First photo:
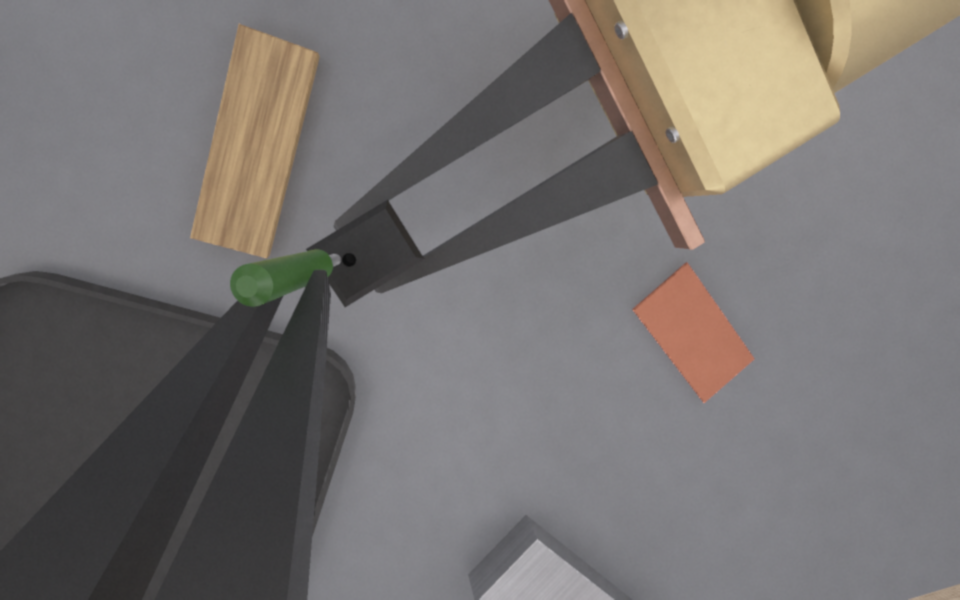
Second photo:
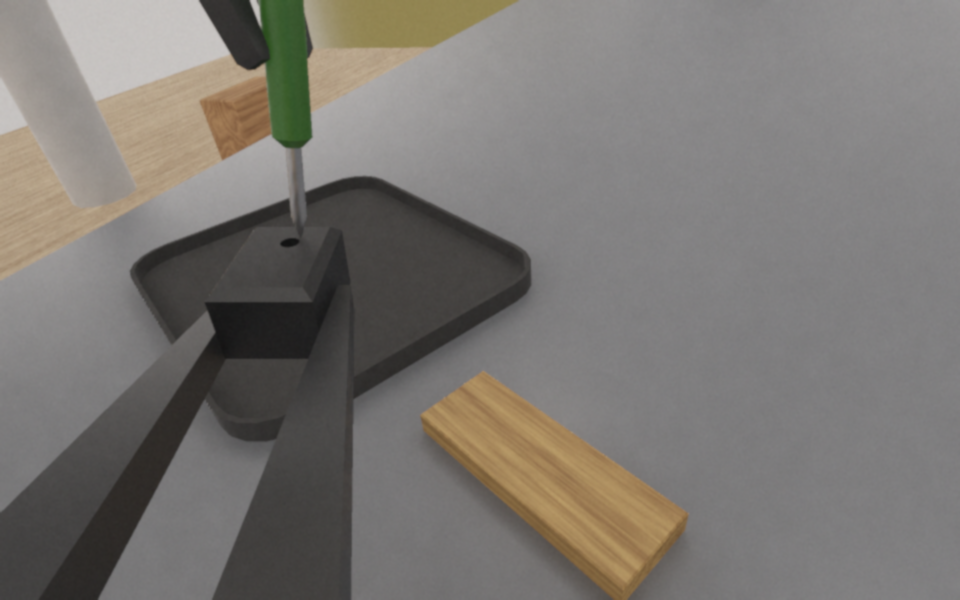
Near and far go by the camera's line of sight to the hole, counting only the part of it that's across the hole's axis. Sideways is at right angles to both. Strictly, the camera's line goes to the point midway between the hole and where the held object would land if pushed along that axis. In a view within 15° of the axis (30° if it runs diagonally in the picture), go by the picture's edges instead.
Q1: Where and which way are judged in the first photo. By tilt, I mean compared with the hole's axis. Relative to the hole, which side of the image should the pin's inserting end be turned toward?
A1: Left
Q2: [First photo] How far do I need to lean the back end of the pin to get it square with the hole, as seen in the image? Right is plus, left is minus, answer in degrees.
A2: 9.2°
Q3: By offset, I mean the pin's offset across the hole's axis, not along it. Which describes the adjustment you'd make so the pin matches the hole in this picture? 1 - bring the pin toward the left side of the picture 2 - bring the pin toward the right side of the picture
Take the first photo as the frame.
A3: 2
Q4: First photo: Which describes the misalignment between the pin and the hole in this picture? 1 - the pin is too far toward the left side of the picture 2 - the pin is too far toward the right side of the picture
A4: 1
